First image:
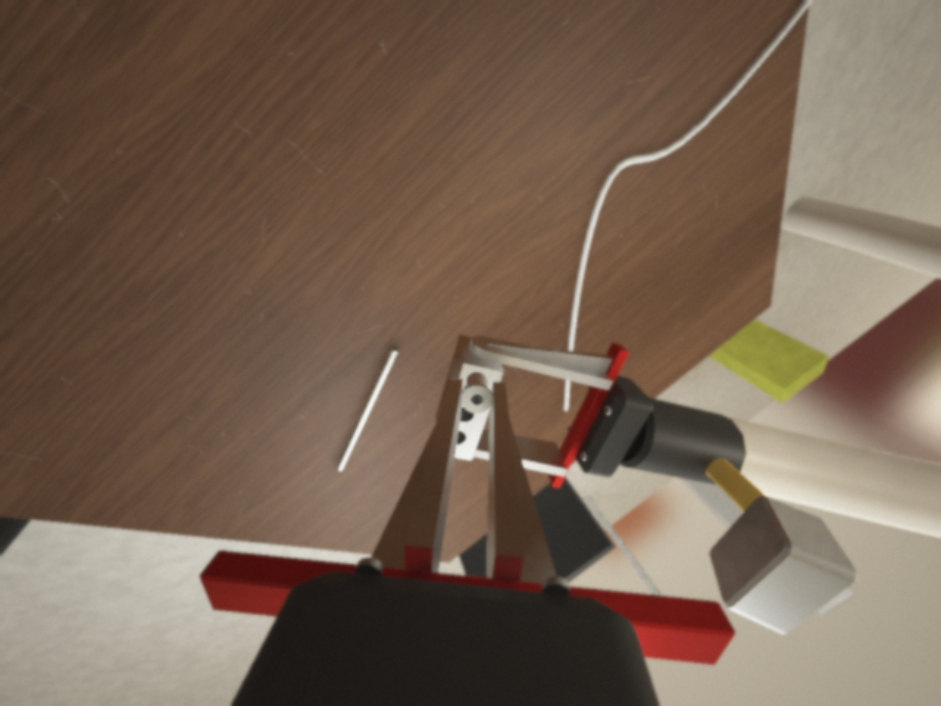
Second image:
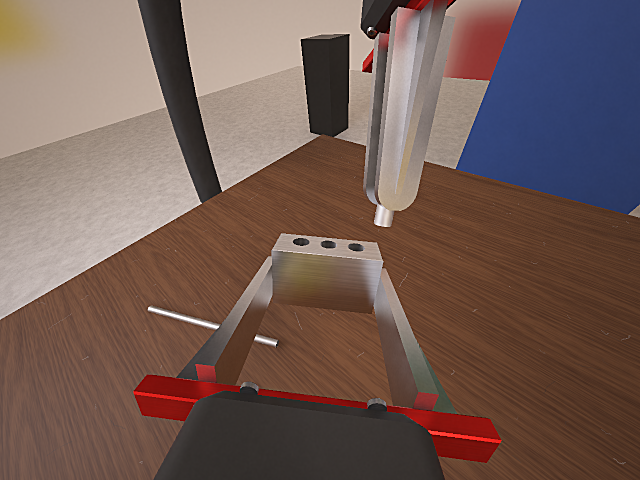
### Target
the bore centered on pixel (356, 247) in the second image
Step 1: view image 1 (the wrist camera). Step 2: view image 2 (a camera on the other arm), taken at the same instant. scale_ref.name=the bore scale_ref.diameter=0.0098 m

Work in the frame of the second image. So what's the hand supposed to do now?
Swing the gripped spacer's back end 7 degrees toward the camera, pivoting on its tip. Shift the gripped spacer 12.0 mm left and 5.9 mm toward the camera. Then push it straight in.
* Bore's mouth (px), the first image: [473, 389]
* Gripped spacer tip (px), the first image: [476, 381]
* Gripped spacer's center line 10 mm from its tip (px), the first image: [476, 392]
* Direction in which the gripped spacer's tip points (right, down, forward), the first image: [0.01, -0.36, 0.93]
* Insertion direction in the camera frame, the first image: [-0.09, -0.42, 0.90]
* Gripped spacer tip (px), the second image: [382, 224]
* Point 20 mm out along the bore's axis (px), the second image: [361, 214]
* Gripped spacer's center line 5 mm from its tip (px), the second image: [384, 215]
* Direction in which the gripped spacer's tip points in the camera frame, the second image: [-0.11, 0.94, 0.33]
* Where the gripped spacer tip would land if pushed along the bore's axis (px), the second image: [377, 246]
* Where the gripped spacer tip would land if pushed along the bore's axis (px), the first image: [473, 366]
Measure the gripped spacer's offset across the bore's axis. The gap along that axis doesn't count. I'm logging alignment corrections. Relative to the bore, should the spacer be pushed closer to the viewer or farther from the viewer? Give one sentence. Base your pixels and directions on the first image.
It should be pushed farther from the viewer.
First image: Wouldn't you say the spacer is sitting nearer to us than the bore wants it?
Yes
